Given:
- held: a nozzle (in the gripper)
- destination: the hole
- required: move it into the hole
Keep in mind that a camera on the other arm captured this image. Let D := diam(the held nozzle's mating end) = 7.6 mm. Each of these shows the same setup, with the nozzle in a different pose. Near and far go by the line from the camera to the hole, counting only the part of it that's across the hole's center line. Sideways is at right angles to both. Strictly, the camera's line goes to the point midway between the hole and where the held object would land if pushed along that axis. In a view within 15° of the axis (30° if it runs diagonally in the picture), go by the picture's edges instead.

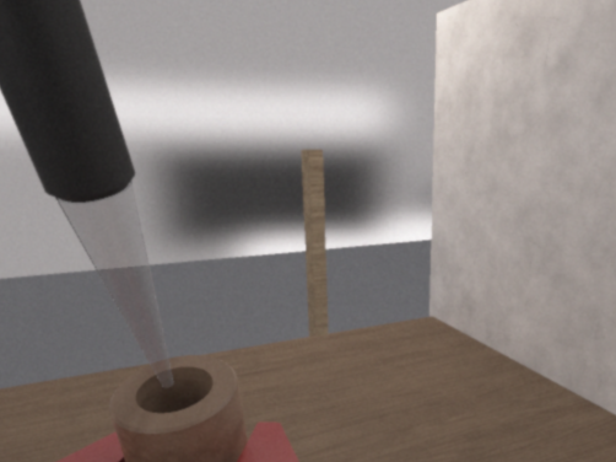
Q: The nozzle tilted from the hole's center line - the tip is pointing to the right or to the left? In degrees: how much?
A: 5° right
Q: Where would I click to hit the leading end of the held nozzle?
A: (168, 383)
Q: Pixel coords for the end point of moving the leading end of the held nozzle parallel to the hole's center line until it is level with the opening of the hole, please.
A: (172, 400)

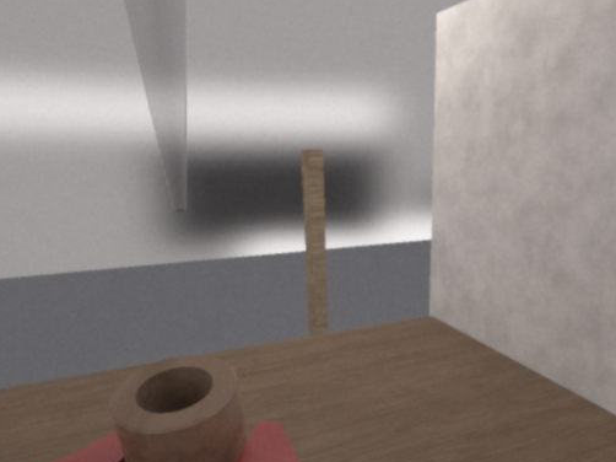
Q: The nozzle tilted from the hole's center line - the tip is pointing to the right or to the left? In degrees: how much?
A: 4° left
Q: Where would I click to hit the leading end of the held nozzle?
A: (180, 210)
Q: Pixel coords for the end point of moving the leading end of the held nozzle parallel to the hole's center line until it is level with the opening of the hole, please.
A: (213, 383)
